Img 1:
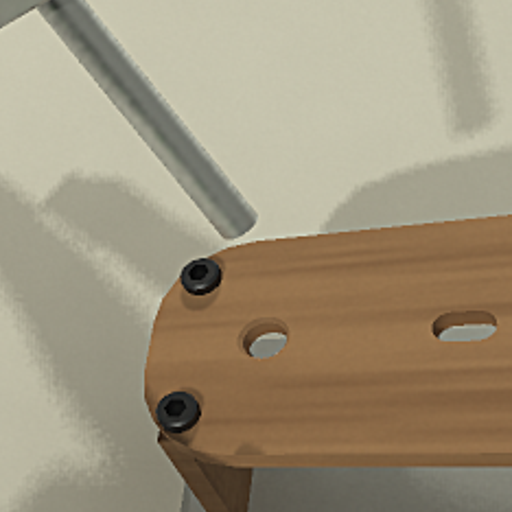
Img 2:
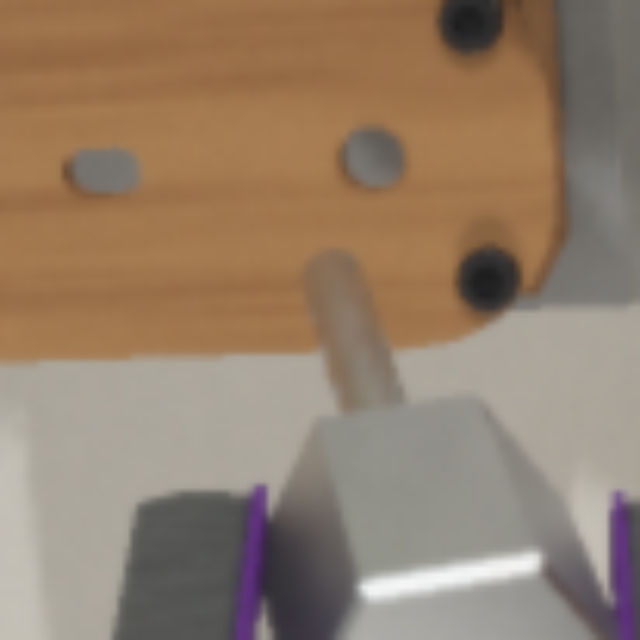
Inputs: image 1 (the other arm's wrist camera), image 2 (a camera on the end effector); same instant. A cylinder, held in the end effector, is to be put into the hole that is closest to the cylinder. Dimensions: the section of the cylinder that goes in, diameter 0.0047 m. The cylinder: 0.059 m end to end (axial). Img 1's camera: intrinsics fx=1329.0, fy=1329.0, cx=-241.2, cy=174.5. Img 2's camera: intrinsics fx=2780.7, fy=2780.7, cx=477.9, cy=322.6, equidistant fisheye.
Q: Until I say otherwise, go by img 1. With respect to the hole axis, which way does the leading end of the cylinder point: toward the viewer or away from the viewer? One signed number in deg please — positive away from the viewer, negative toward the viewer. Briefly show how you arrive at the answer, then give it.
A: If it were straight, the cylinder would be seen about 45° from end-on
It's seen about 64° from end-on
Its rear end leans 64 - 45 = 19° away from the viewer, so its leading end points toward the viewer
Final answer: -19
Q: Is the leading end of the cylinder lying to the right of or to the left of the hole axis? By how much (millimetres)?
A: Right, 3.9 mm
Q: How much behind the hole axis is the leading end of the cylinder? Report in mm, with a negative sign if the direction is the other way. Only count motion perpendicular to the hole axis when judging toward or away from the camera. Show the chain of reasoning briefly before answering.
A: Img 1: leading end at (239, 225), hole at (263, 337)
Img 2: leading end at (332, 278), hole at (370, 160)
Let g be the gap along the axis, d the offset away from img 1's camera, and s the offset to the right in img 1
s ≈ 3.9 mm
In img 1 it looks 12.5 mm out along the axis: 0.65 g + 0.76 d - 0.01 s = 12.5
In img 2 it looks 4.1 mm across the axis (right is positive): 0.97 d - 0.25 s = 4.1
Solving: g = 13.2 mm, d = 5.2 mm
Final answer: 5.2
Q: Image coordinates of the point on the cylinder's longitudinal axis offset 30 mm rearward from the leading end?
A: (83, 32)
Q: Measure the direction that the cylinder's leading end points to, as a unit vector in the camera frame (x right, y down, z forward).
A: [0.66, 0.73, 0.20]
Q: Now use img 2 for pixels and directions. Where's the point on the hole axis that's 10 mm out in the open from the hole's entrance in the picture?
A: (347, 183)
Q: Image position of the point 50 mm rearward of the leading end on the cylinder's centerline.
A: (441, 626)
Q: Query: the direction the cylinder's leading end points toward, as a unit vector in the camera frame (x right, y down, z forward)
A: [-0.17, -0.41, 0.89]
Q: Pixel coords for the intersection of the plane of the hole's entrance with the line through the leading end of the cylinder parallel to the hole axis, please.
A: (364, 241)
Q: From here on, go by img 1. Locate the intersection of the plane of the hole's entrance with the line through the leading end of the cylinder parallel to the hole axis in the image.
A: (277, 294)
